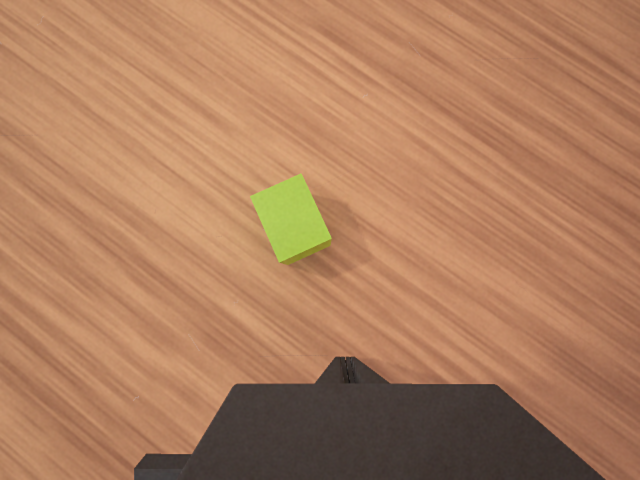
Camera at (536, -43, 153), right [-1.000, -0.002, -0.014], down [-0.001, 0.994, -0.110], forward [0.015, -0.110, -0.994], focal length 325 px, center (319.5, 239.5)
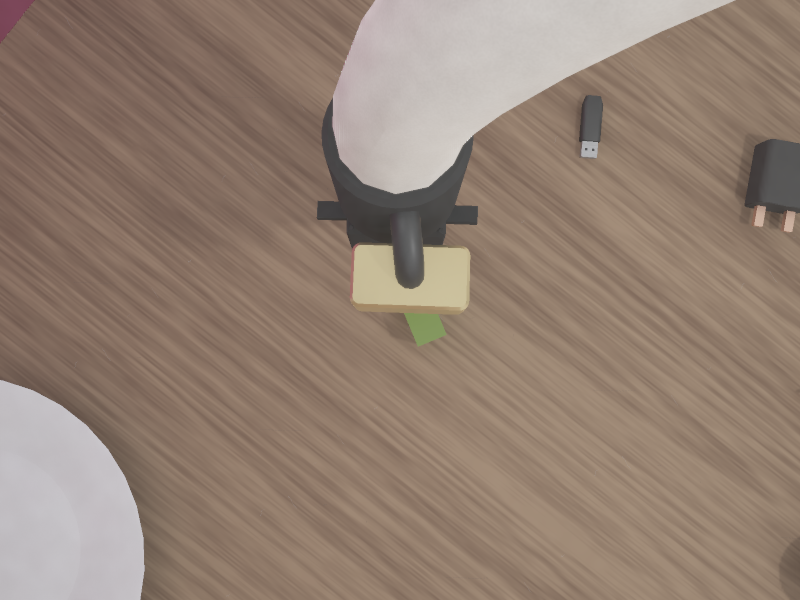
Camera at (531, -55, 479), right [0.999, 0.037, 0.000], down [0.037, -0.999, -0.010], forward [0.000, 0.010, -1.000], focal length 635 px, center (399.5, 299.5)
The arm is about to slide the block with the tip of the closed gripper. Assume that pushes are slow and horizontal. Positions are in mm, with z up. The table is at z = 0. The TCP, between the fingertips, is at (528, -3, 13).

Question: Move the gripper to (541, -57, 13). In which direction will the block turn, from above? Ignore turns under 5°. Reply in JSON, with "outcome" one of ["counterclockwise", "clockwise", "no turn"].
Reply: {"outcome": "counterclockwise"}

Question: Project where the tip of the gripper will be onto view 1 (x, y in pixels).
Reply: (314, 243)

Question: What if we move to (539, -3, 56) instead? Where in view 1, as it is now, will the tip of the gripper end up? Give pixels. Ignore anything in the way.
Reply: (313, 418)

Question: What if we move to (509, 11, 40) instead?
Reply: (406, 442)

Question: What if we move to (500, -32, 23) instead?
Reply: (417, 305)

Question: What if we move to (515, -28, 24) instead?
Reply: (380, 315)

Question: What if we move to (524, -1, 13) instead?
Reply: (354, 378)

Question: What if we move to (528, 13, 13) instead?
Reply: (345, 412)
